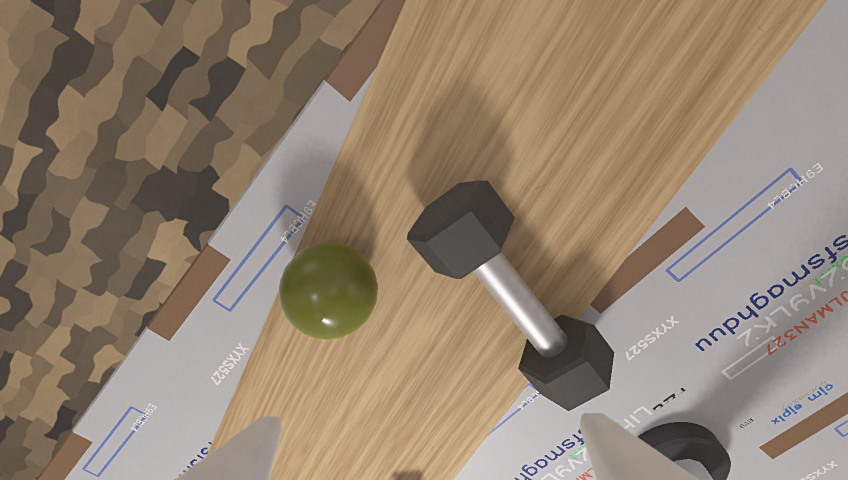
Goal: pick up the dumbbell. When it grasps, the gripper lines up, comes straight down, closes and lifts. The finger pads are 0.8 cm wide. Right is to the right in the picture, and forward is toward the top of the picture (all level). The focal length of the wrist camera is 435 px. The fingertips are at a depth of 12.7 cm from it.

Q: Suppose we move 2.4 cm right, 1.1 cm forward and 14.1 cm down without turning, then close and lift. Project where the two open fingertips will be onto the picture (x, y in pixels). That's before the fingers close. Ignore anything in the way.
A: (393, 218) and (544, 215)

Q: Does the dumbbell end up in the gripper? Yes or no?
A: No
